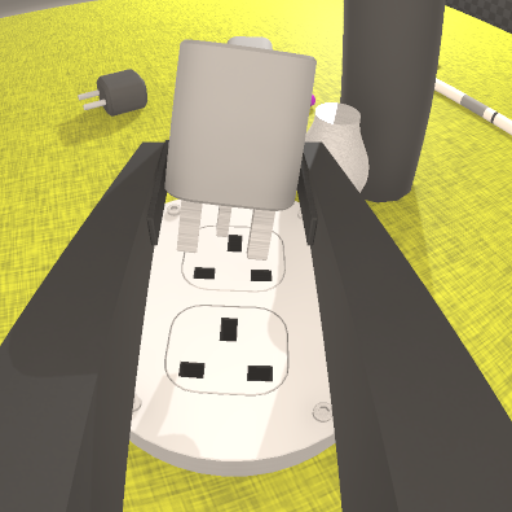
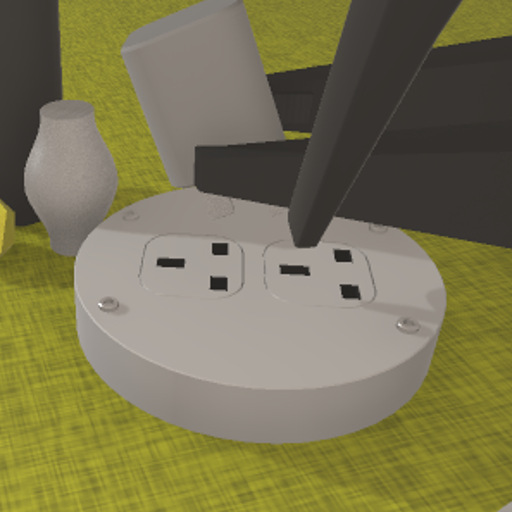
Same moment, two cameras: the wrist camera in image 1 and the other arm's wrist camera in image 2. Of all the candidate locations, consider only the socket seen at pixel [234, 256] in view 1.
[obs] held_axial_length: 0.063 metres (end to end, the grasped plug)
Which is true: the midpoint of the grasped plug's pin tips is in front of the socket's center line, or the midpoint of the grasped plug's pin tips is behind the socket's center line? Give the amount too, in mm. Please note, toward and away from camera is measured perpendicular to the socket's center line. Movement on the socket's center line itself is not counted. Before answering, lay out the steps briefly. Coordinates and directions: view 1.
View 1: tip at (221,241), socket at (234,256)
View 2: tip at (245,208), socket at (192,264)
Let g be the gap along the axis, d the offset away from view 1's camera, and s the offset to the right in view 1
s ≈ -4.4 mm
In view 1 it looks 5.0 mm out along the axis: 0.67 g + 0.74 d + 0.01 s = 5.0
In view 2 it looks 16.1 mm across the axis (right is positive): -1.0 d - 0.04 s = 16.1
Solving: g = 25.1 mm, d = -15.9 mm
So: in front, 15.9 mm
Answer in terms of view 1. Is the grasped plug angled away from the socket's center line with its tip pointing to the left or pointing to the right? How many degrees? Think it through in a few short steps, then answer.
Tip at (221,241)
50 mm back along its center line: (241,91)
If it were straight, that would be at (219,108)
The difference has a component of 23.3 px to the right
At about 3.49 px/mm, that's 23.3 / 3.49 = 6.7 mm
Its rear end leans asin(6.7 / 50) = 8° that way, so its tip points to the left
So: left, 8°
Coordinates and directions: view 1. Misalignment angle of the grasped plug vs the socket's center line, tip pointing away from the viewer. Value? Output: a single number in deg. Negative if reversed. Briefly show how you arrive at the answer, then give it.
If it were straight, the grasped plug would be seen about 44° from end-on
It's seen about 66° from end-on
Its rear end leans 66 - 44 = 22° away from the viewer, so its tip points toward the viewer
So: -22
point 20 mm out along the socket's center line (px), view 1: (234,220)
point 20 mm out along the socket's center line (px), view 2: (194,214)
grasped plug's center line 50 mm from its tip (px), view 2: (194,61)
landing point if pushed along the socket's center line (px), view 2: (239,272)
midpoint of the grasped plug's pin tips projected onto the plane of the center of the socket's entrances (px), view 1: (222,287)
